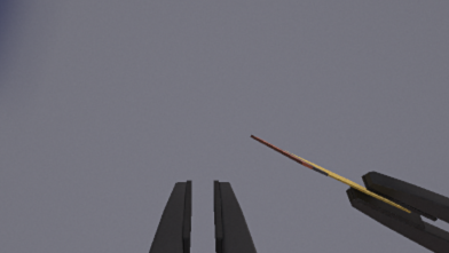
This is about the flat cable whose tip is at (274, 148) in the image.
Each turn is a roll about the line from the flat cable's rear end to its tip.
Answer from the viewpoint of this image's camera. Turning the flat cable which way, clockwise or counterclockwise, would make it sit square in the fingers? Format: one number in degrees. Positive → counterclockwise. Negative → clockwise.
-32

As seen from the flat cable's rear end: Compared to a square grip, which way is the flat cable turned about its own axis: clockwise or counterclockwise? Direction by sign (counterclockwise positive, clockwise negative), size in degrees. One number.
-32

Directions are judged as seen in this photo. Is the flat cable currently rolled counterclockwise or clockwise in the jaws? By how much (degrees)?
Counterclockwise, 32°

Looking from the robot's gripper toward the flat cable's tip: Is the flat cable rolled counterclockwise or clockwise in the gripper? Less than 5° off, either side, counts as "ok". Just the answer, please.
Clockwise
